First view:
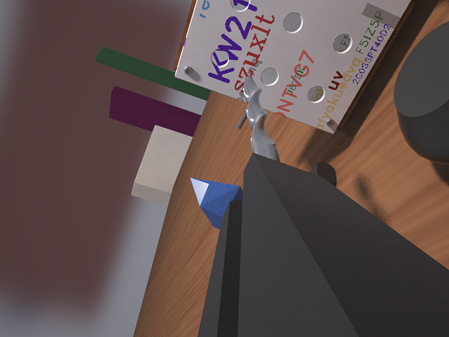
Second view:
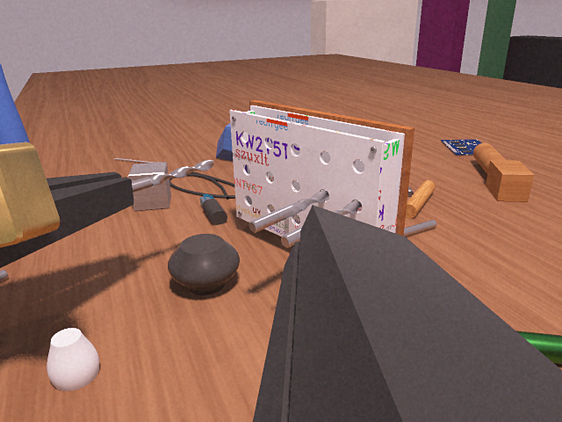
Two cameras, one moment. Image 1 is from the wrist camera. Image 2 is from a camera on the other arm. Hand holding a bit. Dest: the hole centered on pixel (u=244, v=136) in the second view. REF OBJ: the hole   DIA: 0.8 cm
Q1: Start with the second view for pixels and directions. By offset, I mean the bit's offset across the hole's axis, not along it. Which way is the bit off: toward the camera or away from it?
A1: Away from the camera, 3.7 mm.

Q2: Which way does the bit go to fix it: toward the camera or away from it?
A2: Toward the camera, 3.7 mm.

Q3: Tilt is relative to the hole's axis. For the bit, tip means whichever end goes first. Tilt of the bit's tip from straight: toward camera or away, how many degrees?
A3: Toward, 9°

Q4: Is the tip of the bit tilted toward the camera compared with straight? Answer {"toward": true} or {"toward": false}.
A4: {"toward": true}

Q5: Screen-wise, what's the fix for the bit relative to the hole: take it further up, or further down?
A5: Take it further up on the screen.

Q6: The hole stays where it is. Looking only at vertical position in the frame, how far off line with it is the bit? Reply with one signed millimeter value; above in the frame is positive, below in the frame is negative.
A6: -11.9 mm
